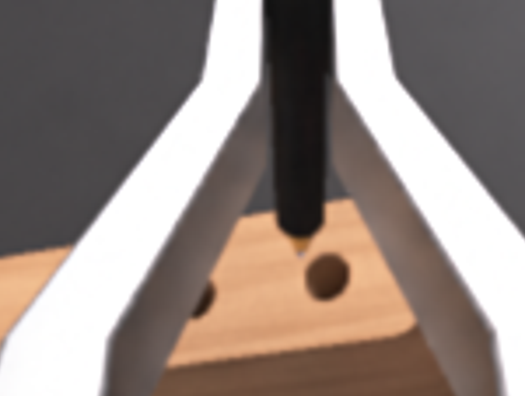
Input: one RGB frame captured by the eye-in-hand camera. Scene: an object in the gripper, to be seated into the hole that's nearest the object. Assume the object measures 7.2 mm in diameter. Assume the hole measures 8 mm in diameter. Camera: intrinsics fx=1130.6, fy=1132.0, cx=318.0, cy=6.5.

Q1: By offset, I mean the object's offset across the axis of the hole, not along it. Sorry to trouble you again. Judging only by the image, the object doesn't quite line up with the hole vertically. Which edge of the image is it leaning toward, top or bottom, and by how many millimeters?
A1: Bottom, 3.0 mm
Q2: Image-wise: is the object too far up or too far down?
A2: Too far down
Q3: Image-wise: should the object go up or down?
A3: Up
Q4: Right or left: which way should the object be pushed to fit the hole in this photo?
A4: It should be pushed to the left.
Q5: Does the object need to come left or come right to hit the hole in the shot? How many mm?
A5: Left, 1.4 mm
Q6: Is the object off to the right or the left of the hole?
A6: It's off to the right.
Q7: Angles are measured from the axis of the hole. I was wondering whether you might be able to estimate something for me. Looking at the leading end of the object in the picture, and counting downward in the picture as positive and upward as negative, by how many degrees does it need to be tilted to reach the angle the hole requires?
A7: -8°
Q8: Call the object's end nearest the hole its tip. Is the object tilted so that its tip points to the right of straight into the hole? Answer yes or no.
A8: no
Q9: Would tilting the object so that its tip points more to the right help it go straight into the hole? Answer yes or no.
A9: yes
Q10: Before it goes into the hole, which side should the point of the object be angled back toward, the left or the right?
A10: It should be angled back toward the right.
